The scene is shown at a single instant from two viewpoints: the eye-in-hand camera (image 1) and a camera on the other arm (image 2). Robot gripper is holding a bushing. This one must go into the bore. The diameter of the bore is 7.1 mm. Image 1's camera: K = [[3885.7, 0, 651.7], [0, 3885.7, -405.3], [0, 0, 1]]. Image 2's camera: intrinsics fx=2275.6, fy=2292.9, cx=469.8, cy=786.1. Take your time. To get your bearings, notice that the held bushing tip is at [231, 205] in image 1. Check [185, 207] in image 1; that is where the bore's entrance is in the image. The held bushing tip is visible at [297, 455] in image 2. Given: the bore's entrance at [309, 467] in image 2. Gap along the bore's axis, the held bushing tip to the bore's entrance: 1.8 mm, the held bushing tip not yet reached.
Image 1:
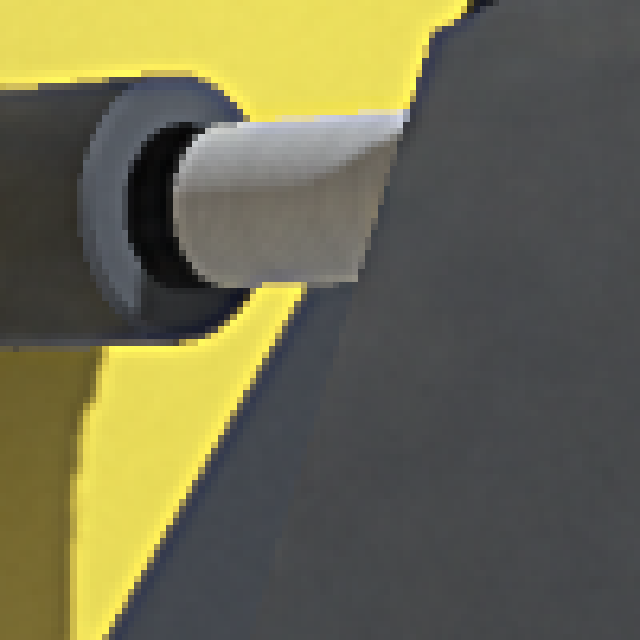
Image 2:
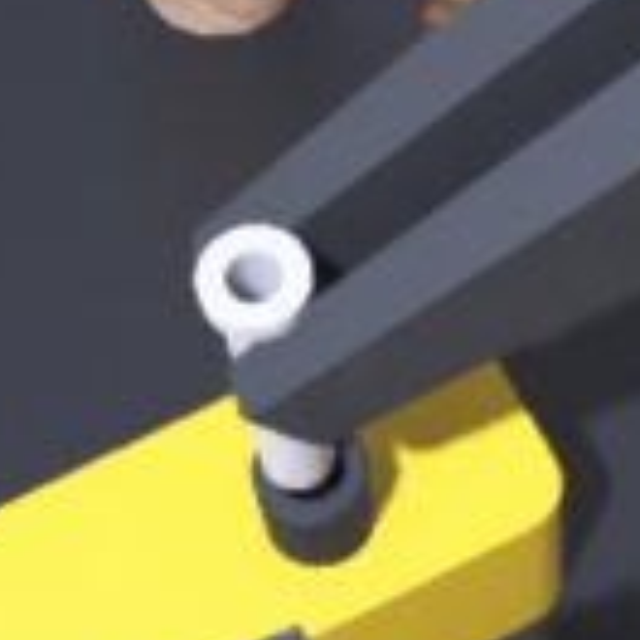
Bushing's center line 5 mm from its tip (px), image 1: [317, 200]
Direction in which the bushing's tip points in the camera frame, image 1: [-0.78, 0.14, 0.62]
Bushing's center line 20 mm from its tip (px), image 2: [272, 351]
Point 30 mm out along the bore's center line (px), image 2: [270, 306]
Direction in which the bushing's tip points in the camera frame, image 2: [0.04, 0.30, 0.95]
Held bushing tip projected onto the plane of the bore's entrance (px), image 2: [299, 463]
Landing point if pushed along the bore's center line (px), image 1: [202, 207]

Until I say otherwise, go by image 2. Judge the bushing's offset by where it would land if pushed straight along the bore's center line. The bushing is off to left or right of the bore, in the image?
Left

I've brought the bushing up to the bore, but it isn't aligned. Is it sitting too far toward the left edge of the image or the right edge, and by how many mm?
The left edge, 0.8 mm

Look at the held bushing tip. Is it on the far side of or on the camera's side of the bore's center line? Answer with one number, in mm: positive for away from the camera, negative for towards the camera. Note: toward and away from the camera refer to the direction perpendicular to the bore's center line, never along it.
0.6

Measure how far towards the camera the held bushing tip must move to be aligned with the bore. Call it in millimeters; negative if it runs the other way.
0.6

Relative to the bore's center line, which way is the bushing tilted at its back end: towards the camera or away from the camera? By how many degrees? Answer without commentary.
0°
